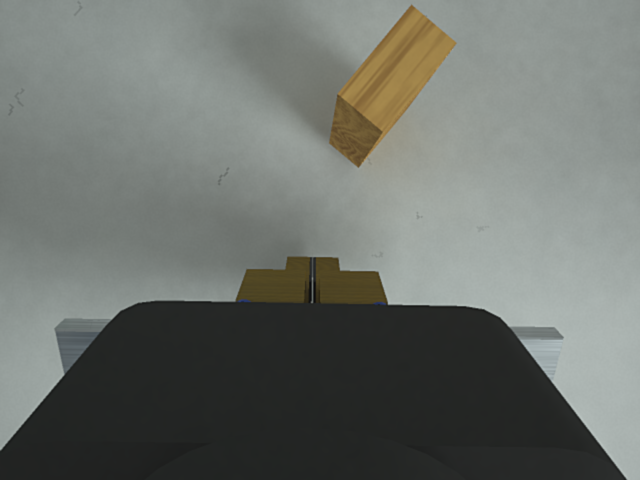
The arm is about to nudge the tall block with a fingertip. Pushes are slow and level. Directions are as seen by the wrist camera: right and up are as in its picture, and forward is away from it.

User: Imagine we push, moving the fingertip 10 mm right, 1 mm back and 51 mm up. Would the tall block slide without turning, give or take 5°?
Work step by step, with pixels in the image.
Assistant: The push goes from [312, 277] to [339, 137].
In the image, it goes mostly up.
The center of mass is at [379, 103]. Projected to the push's height, it's at [371, 119].
The push's line passes left of the center of mass.
Pushing up, left of the center of mass, turns it clockwise.
Answer: No.
